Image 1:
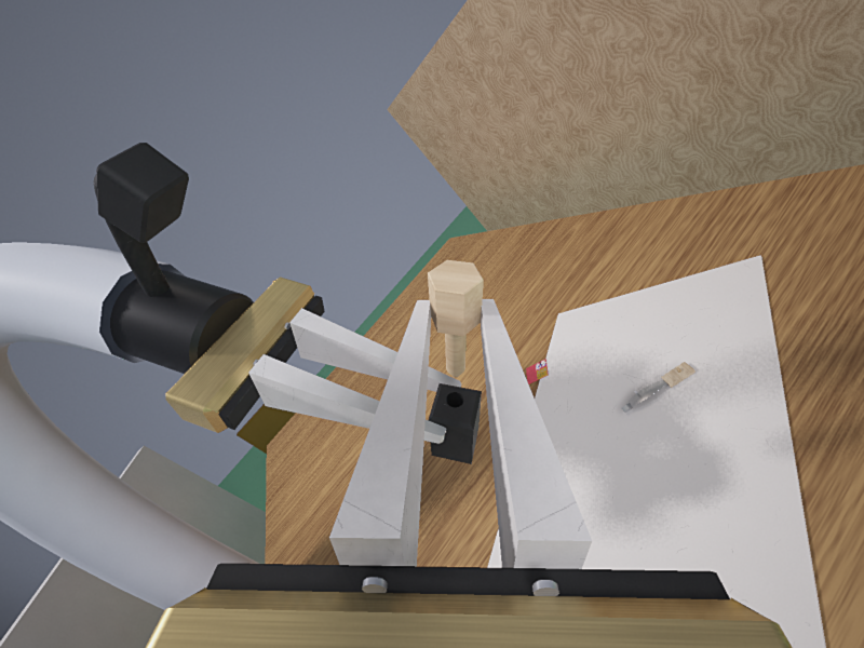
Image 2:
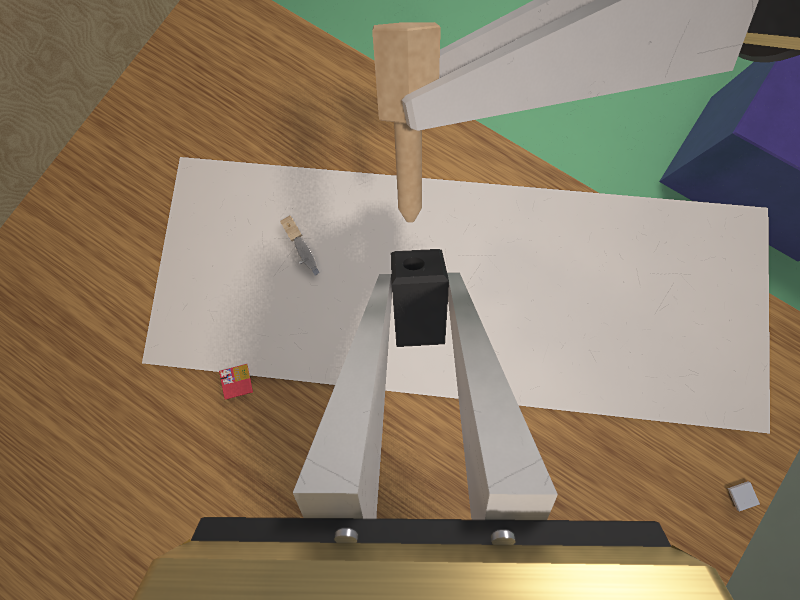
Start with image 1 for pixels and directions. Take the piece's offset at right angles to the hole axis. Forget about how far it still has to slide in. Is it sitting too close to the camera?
No
